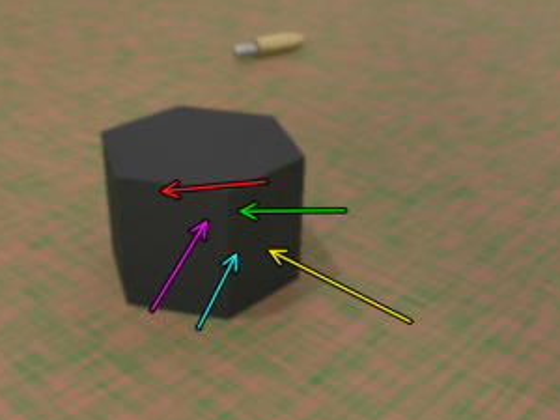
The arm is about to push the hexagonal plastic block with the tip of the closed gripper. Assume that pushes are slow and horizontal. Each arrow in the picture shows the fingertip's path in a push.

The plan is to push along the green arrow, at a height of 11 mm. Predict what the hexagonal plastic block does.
It slides, and turns counterclockwise by about 30° (seen from above).
